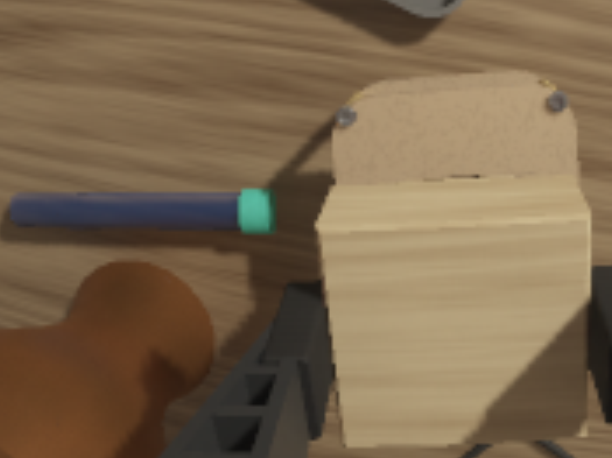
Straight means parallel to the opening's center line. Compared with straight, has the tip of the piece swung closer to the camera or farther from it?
closer

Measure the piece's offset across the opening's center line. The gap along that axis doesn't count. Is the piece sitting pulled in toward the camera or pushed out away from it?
Pulled in toward the camera, 4.0 mm.

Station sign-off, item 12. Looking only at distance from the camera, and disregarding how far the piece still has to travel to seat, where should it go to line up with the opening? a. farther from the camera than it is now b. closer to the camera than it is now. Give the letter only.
a

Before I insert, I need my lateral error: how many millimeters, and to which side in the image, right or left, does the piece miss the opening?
7.0 mm, left

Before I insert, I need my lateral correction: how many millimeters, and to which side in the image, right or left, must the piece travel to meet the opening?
7.0 mm, right

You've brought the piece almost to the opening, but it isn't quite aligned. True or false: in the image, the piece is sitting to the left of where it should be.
True
